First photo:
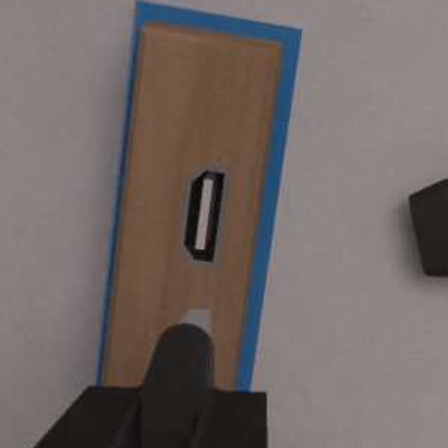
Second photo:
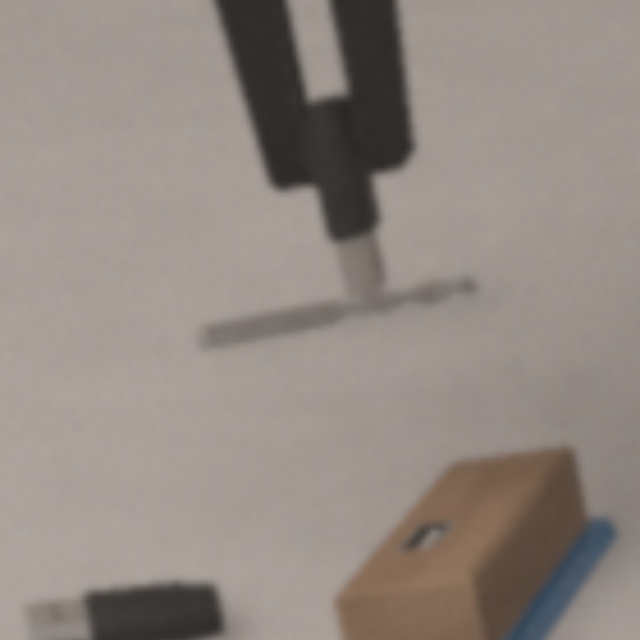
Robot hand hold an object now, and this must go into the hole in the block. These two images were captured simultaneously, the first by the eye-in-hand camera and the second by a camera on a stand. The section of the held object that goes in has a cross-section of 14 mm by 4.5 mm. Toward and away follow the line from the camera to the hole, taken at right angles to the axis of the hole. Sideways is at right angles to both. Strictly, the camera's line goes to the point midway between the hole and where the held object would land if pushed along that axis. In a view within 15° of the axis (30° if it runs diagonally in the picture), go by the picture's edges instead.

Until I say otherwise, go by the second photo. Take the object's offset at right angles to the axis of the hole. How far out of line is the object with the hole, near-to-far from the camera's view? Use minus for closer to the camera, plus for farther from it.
+11.7 mm
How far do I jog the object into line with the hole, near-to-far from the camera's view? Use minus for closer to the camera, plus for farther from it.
-11.7 mm
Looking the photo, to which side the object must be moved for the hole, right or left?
Right
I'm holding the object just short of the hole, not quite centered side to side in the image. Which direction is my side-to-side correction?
Rightward.
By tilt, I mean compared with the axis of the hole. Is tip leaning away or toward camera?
toward
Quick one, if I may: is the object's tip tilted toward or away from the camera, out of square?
Toward
